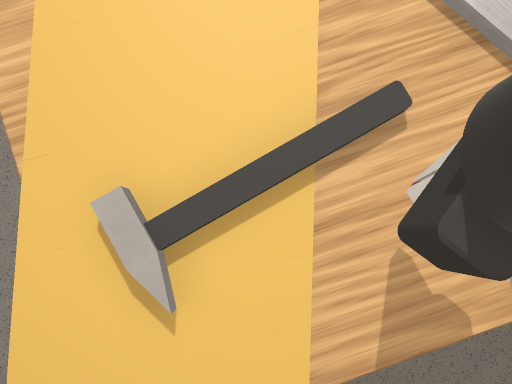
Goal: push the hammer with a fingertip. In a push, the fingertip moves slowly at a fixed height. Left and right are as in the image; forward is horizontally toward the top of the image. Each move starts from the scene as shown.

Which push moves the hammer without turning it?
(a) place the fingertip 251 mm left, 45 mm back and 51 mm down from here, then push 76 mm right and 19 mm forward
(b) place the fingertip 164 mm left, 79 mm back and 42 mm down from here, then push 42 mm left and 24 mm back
(a)

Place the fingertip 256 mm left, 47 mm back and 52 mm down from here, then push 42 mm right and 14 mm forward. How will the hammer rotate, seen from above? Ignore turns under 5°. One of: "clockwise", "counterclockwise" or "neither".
neither

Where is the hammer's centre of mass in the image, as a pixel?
[154, 231]

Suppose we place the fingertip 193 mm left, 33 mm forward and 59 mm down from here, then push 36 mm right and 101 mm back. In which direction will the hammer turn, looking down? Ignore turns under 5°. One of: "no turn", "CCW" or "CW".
CW

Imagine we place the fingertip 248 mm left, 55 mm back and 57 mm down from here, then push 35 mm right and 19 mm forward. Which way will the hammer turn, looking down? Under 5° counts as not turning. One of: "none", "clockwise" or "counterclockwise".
none

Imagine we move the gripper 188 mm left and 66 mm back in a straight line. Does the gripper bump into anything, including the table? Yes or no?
No

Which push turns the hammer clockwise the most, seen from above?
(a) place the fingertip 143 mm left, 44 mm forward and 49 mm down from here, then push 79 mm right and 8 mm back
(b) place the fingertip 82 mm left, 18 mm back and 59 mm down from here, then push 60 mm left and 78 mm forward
(a)
